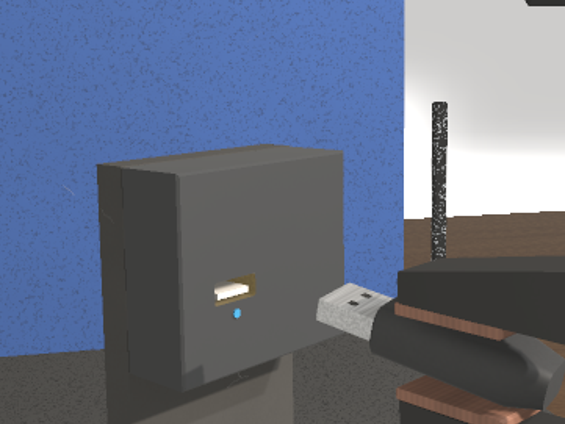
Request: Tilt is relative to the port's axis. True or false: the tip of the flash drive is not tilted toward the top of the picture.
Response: False

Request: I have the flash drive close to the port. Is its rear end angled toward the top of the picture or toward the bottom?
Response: Bottom

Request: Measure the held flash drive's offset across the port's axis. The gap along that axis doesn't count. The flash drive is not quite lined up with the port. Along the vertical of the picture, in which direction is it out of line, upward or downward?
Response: Upward

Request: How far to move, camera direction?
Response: 5.9 mm away from the camera.

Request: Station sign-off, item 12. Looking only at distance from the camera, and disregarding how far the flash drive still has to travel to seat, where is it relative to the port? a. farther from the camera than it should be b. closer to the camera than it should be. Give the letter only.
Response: b

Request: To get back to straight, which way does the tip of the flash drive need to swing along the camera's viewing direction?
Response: Away from the camera

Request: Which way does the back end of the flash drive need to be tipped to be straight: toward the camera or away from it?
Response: The back end needs to be tipped toward the camera.

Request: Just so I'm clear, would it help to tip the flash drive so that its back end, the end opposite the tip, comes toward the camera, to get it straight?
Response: Yes
